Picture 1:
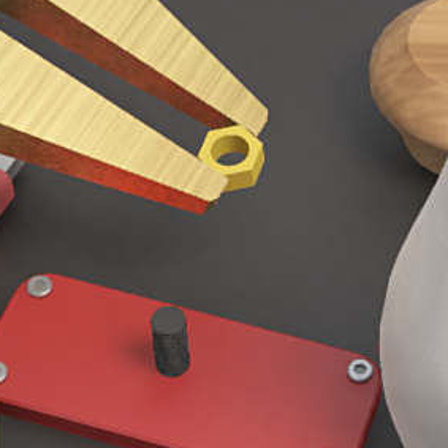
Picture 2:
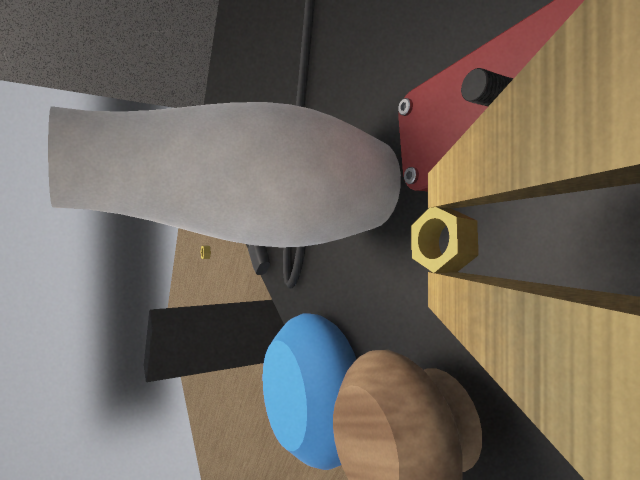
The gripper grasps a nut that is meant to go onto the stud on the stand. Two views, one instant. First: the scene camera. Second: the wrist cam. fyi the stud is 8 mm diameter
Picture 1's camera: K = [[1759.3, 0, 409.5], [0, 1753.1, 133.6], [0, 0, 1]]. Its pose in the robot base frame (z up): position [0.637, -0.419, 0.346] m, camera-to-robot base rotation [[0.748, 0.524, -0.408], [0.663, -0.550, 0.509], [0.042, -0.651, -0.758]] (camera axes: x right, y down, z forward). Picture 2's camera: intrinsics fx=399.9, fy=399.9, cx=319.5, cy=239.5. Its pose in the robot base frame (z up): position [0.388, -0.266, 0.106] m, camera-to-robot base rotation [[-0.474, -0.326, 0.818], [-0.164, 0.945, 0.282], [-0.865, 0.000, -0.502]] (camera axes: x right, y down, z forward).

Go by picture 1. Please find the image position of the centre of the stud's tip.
[168, 319]
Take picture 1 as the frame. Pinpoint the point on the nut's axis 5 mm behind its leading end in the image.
[230, 154]
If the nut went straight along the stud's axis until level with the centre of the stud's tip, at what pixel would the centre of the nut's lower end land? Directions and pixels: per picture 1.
[234, 193]
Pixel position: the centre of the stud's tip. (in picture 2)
[473, 84]
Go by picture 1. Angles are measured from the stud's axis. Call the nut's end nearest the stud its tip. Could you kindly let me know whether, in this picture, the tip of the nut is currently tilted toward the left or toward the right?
The tip is tilted toward the right.
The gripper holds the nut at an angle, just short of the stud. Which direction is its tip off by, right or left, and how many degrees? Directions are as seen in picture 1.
Right, 3.6 degrees
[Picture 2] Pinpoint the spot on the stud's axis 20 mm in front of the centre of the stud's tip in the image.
[411, 66]
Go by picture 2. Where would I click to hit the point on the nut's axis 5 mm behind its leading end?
[438, 239]
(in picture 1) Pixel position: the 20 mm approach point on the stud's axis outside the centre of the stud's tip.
[162, 265]
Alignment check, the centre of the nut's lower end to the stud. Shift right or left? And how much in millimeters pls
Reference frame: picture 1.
Left, 17.0 mm
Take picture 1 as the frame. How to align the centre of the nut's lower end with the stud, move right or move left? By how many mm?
Left, 17.0 mm
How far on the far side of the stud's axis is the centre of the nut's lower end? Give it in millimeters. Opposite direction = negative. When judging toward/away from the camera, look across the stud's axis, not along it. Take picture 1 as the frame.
33.9
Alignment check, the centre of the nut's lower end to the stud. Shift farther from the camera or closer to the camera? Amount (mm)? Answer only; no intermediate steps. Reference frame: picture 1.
Closer, 33.9 mm
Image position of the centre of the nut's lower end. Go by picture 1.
[232, 167]
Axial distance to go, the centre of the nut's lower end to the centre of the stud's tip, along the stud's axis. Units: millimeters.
9.5 mm
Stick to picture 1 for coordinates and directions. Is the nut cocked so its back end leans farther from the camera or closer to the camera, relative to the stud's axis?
Closer
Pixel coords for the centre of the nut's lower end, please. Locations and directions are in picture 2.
[454, 241]
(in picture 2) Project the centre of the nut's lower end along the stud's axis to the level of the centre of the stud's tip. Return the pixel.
[482, 241]
